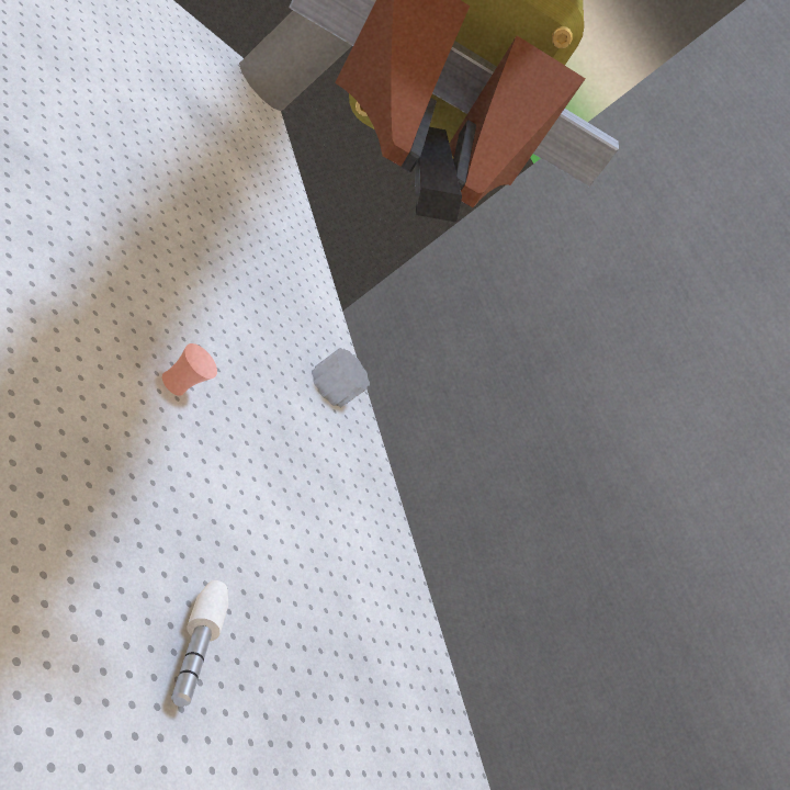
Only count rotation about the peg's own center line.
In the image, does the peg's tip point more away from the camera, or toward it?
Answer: Toward
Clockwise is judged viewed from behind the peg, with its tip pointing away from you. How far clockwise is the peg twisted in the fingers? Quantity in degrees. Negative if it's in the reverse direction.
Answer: 19
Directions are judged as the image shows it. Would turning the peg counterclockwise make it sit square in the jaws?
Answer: No
